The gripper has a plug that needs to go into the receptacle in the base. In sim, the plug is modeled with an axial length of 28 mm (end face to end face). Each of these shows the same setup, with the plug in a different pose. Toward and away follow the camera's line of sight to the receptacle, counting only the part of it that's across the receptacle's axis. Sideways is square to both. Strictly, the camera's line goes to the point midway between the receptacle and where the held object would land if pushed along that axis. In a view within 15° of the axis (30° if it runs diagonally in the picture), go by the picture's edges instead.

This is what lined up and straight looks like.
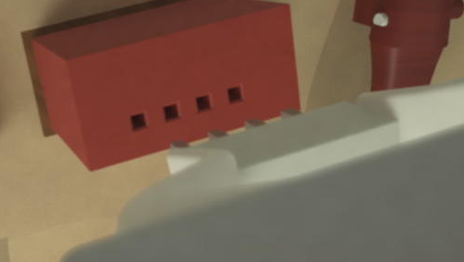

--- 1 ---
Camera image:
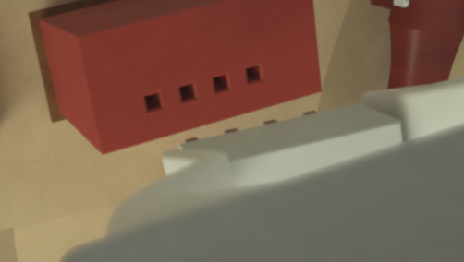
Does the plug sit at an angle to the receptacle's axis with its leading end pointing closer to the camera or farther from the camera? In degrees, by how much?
Farther, 10.3°
